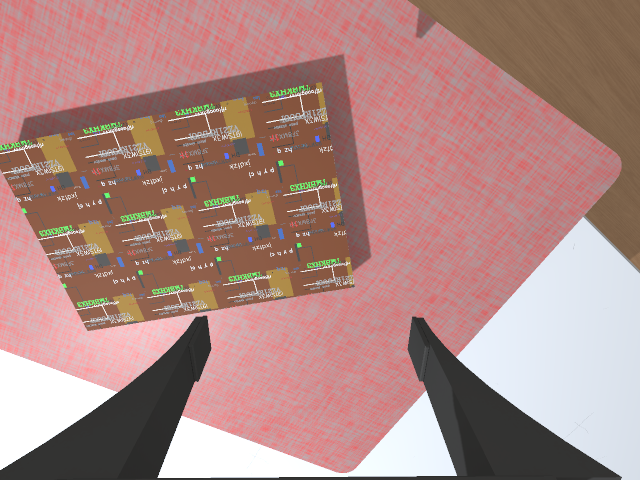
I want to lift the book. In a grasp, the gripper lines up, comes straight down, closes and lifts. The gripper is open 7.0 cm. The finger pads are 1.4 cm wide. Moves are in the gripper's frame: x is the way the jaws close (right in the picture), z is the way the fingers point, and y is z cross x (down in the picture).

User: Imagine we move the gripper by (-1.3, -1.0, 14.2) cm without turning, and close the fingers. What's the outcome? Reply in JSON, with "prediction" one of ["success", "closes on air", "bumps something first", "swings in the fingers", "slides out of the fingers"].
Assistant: {"prediction": "bumps something first"}
